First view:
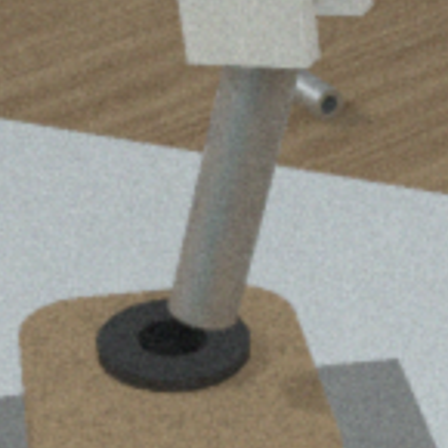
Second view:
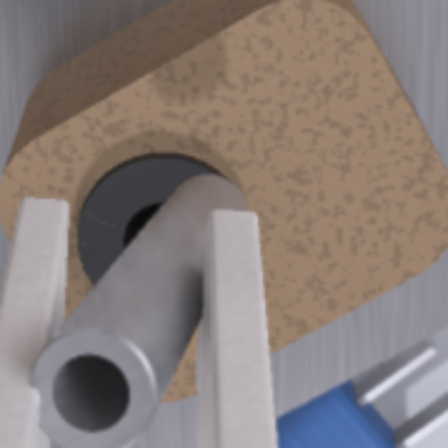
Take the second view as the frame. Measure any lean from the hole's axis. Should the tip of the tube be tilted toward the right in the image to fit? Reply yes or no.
no

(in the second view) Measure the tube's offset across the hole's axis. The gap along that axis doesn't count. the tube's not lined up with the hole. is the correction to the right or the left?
to the left

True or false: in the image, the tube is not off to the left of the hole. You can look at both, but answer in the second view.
True

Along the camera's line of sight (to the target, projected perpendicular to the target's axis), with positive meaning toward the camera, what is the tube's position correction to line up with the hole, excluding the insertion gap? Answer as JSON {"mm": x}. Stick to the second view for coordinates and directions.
{"mm": -6.5}

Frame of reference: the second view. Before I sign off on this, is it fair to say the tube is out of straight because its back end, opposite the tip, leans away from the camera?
No

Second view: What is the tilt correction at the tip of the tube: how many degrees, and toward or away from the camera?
11° toward the camera

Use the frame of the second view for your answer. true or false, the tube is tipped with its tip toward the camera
false
